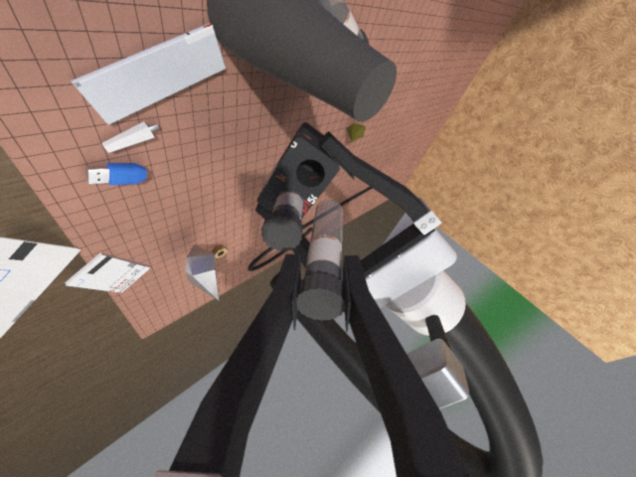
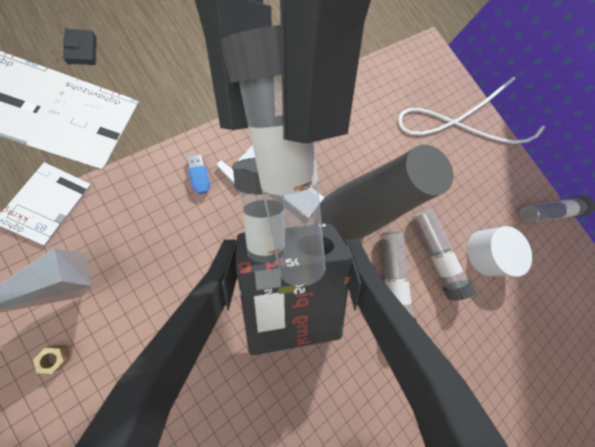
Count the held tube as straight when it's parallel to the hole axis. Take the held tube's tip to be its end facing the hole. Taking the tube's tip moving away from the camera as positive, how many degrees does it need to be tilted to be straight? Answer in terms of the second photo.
-3°
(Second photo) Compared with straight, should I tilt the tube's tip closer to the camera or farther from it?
Closer to the camera.
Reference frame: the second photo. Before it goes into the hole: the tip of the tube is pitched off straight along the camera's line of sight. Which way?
Away from the lens
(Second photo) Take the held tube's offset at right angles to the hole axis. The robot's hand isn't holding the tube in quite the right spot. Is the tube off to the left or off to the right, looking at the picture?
It's off to the left.
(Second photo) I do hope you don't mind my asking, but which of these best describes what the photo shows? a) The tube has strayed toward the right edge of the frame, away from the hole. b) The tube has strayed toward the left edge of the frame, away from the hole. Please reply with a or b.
b
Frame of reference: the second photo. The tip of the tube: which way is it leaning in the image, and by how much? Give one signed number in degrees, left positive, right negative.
-7°
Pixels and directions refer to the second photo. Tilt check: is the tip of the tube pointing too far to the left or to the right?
right
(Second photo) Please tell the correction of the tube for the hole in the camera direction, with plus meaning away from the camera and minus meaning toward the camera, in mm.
+31 mm
